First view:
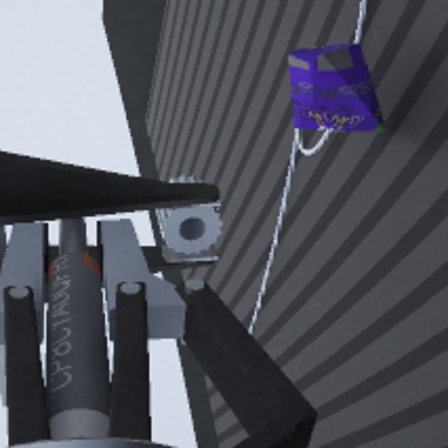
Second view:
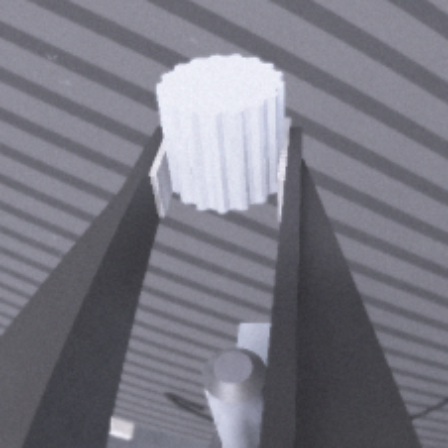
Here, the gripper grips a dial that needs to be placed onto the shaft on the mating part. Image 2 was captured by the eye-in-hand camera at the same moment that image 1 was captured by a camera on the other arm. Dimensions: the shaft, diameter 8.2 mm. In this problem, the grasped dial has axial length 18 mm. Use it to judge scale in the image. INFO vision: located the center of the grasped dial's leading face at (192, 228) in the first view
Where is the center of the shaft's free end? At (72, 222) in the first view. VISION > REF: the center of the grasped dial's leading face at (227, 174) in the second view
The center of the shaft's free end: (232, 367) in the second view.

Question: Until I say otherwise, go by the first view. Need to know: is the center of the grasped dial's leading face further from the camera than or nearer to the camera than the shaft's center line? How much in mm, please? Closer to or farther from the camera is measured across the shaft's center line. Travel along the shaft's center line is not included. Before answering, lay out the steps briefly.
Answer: The first view: leading end at (192, 228), shaft at (72, 222)
The second view: leading end at (227, 174), shaft at (232, 367)
Let g be the gap along the axis, d the offset away from the first view's camera, and s the offset to the right in the first view
s ≈ 36.0 mm
In the first view it looks -3.8 mm out along the axis: 0.51 g - 0.85 d + 0.15 s = -3.8
In the second view it looks 31.8 mm out along the axis: 0.53 g + 0.36 d + 0.77 s = 31.8
Solving: g = 0.2 mm, d = 11.0 mm
Answer: further, 11.0 mm

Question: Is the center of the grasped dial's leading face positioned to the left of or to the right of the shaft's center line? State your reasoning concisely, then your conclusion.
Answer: Leading end at (192, 228), shaft at (72, 222)
Gap along the axis ≈ 0.3 mm
Pushed straight on, it lands at (192, 229)
Its miss has a component of 116.8 px to the right
Scale that way ≈ 3.24 px/mm
Offset = 116.8 / 3.24 = 36.0 mm
Answer: right
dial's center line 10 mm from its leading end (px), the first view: (187, 212)
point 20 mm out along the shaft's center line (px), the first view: (71, 191)
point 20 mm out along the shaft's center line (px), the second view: (211, 256)
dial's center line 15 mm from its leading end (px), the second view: (221, 97)
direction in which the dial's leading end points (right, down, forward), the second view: [-0.01, 0.80, 0.60]
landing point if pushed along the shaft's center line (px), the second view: (227, 175)
